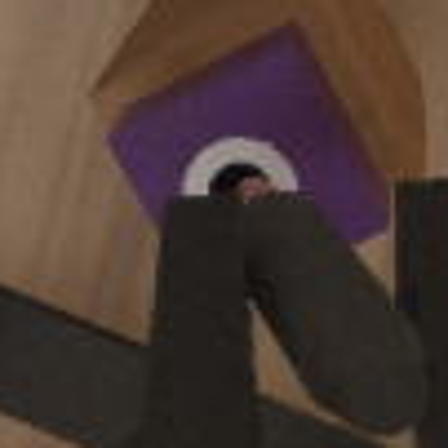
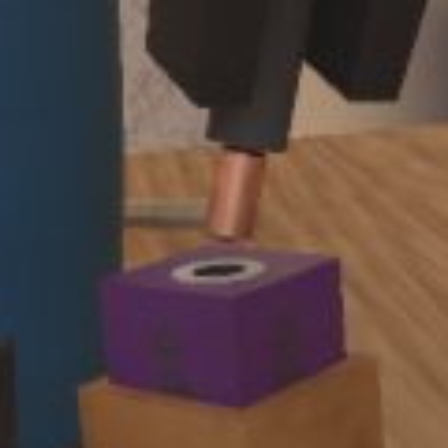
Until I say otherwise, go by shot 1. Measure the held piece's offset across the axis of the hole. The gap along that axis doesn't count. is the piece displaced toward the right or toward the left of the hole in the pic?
toward the right
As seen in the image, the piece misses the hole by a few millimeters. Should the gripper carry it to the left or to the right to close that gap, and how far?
To the left, 1.3 mm
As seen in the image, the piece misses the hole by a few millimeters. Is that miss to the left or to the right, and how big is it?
To the right, 1.3 mm
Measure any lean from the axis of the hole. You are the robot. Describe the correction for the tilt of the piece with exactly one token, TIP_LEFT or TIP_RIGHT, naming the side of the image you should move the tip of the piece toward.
TIP_RIGHT
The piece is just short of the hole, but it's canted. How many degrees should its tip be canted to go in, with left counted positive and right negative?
-15.6°
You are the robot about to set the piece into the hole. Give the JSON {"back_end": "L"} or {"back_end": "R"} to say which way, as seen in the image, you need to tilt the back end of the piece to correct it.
{"back_end": "L"}
